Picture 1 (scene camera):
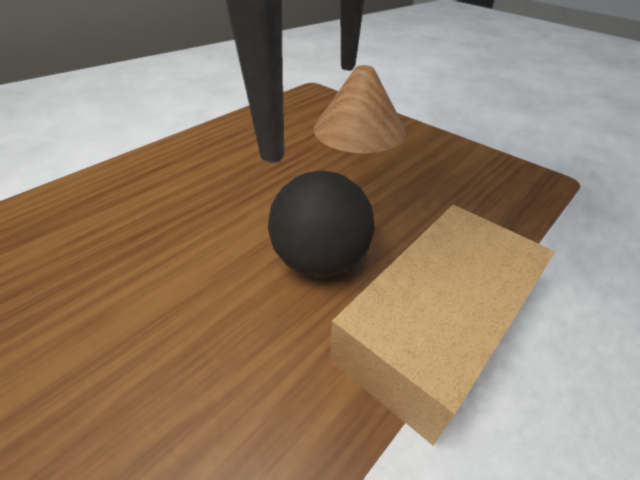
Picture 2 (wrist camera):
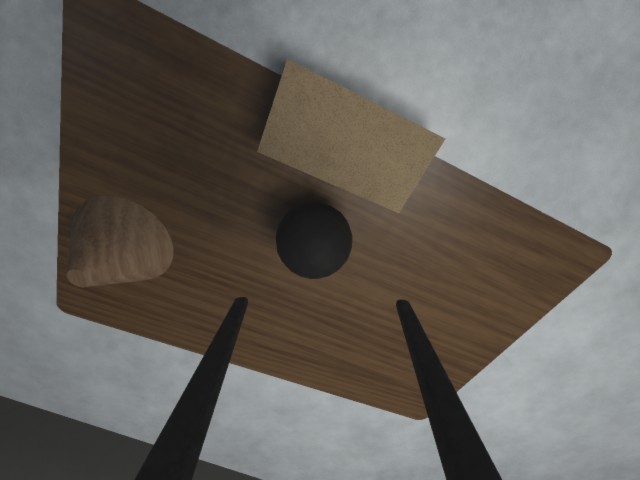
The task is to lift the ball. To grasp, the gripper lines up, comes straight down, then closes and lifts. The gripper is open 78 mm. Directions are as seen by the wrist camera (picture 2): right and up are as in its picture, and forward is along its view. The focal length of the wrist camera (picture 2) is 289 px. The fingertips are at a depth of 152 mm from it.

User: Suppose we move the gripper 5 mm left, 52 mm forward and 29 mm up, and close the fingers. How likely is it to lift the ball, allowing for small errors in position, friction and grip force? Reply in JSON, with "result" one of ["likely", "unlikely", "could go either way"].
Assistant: {"result": "could go either way"}

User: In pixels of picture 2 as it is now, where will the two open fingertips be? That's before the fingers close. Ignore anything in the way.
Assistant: (259, 244) and (369, 245)
